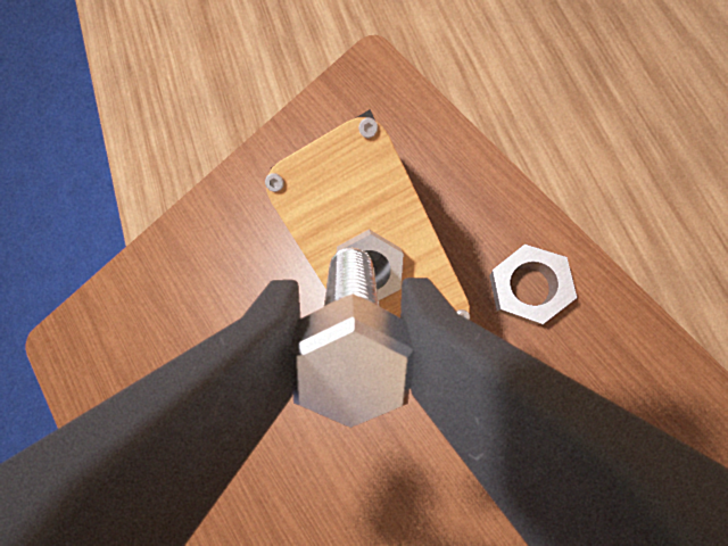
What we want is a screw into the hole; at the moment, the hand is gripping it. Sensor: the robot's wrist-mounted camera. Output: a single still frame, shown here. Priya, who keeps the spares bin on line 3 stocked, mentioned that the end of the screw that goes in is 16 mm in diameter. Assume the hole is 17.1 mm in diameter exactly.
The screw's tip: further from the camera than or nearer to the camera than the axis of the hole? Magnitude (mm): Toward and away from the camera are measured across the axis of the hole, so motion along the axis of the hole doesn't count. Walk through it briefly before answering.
Tip at (351, 267), hole at (369, 271)
Gap along the axis ≈ 11.8 mm
Pushed straight in, it lands at (351, 257)
Its miss has a component of 15.2 px nearer to the camera
Scale that way ≈ 2.45 px/mm
Offset = 15.2 / 2.45 = 6.2 mm
So: nearer, 6.2 mm
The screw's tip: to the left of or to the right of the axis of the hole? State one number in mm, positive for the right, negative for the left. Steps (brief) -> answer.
Tip at (351, 267), hole at (369, 271)
Gap along the axis ≈ 11.8 mm
Pushed straight in, it lands at (351, 257)
Its miss has a component of 16.6 px to the left
Scale that way ≈ 2.58 px/mm
Offset = 16.6 / 2.58 = 6.4 mm
So: -6.4
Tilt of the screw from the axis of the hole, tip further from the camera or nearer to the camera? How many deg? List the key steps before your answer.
If it were straight, the screw would be seen about 19° from end-on
It's seen about 23° from end-on
Its tail end leans 23 - 19 = 4° further from the camera, so its tip points nearer to the camera
So: nearer, 4°
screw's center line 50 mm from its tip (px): (351, 352)
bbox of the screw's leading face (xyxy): [331, 248, 371, 285]
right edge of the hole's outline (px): (390, 269)
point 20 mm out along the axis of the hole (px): (372, 291)
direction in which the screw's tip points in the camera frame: [-0.02, -0.42, 0.91]
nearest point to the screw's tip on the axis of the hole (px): (370, 282)
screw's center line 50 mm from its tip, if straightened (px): (353, 340)
